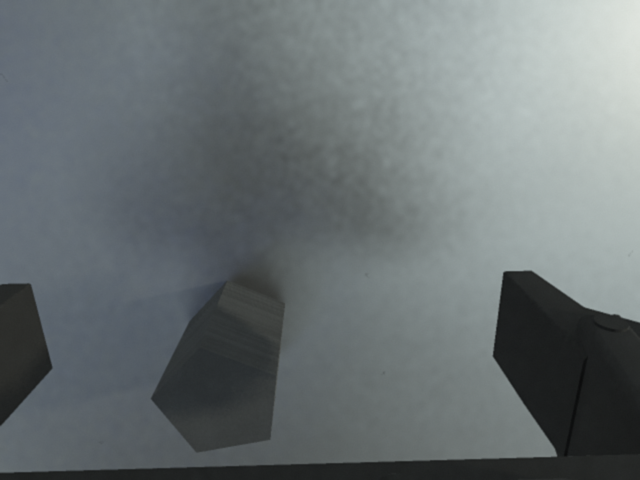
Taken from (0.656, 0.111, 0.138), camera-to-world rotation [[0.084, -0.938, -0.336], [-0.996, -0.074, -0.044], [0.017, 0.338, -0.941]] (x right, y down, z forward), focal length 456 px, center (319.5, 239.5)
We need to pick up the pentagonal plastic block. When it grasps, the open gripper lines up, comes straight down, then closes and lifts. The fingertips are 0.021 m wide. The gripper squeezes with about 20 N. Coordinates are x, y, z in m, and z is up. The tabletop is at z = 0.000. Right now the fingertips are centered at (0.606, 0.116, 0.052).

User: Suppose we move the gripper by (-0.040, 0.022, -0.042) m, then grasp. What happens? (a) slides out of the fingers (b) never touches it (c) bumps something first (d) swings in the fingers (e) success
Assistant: e

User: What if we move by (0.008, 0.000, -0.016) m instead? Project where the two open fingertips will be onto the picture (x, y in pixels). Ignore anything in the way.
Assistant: (75, 265) and (479, 255)

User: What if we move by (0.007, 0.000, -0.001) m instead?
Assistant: (40, 297) and (503, 285)
